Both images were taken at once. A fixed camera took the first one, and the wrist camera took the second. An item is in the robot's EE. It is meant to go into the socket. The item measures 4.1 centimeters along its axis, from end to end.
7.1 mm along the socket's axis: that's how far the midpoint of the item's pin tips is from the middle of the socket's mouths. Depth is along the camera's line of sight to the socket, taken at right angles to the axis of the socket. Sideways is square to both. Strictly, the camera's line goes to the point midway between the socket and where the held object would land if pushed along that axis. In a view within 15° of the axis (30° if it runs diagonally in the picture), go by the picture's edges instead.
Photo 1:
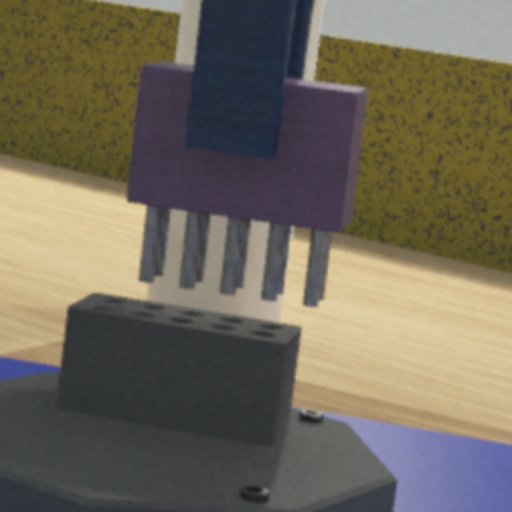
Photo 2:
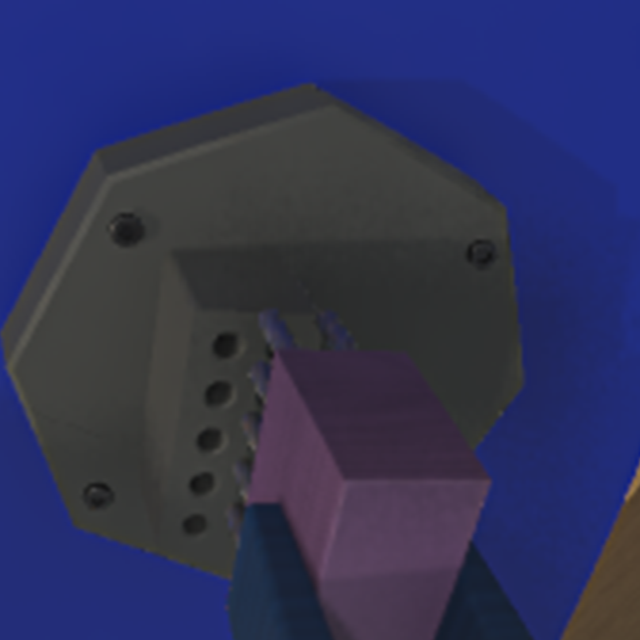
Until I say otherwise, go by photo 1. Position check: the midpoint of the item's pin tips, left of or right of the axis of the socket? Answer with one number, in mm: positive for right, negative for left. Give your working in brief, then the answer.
Leading end at (231, 290), socket at (186, 316)
Gap along the axis ≈ 7.1 mm
Pushed straight in, it lands at (226, 326)
Its miss has a component of 40.8 px right
Scale that way ≈ 5.16 px/mm
Offset = 40.8 / 5.16 = 7.9 mm
Final answer: 7.9

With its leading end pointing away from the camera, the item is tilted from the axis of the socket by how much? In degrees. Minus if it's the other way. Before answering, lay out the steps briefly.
If it were straight, the item would be seen about 80° from end-on
It's seen about 79° from end-on
Its tail end leans 80 - 79 = 1° towards the camera, so its leading end points away from the camera
Final answer: 1

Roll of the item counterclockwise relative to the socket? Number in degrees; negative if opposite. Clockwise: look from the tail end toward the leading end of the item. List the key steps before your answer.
Across its leading end, its midline runs from (143, 277) to (320, 303)
Matched to the socket, that would run from (143, 276) to (320, 303)
So it's rolled about 1° counterclockwise
Final answer: 1

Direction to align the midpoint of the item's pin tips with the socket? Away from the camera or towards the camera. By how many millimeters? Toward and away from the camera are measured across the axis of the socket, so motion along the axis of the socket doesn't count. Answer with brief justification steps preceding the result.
Photo 1: leading end at (231, 290), socket at (186, 316)
Photo 2: leading end at (279, 420), socket at (237, 442)
Let g be the gap along the axis, d the offset away from photo 1's camera, and s the offset to the right in photo 1
s ≈ 7.9 mm
In photo 1 it looks 6.1 mm out along the axis: 0.98 g + 0.2 d = 6.1
In photo 2 it looks 6.6 mm across the axis (right is positive): -0.96 d + 0.29 s = 6.6
Solving: g = 7.1 mm, d = -4.5 mm
Final answer: Away, 4.5 mm

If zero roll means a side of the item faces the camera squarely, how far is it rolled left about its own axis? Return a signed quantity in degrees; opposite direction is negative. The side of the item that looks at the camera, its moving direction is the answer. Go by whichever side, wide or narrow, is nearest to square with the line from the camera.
10

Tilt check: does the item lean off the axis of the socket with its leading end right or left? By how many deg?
Right, 1°
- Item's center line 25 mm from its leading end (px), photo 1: (246, 161)
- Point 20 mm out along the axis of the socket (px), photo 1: (199, 215)
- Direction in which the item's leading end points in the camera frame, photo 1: [-0.12, 0.99, 0.11]
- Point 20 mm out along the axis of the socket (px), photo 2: (271, 526)
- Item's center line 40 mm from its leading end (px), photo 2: (371, 620)
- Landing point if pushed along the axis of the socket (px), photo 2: (266, 393)

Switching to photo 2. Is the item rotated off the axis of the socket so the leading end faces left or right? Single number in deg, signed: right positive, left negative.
0

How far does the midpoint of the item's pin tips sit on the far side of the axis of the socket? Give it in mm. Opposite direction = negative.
-6.1

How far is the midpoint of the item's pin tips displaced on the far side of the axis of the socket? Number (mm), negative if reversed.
-6.1
